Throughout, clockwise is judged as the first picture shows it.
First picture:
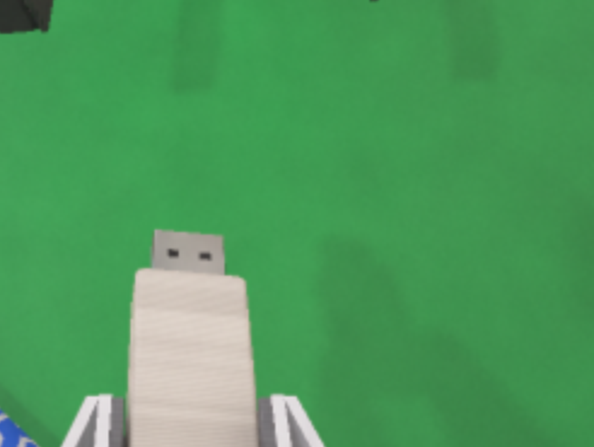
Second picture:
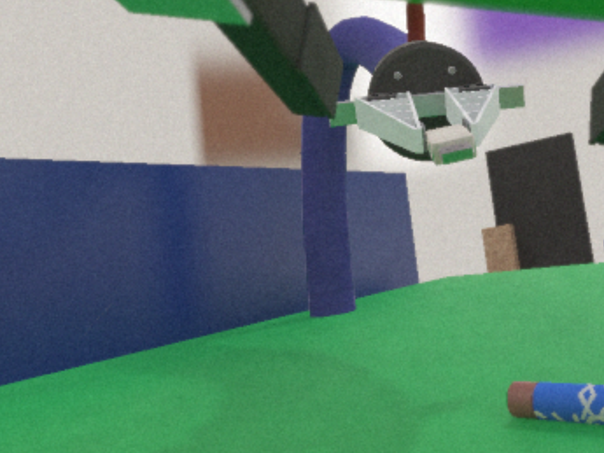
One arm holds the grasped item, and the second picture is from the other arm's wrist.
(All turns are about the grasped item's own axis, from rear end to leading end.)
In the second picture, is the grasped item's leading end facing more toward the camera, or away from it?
toward
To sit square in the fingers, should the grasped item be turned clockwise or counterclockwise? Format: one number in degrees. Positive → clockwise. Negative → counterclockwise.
-7
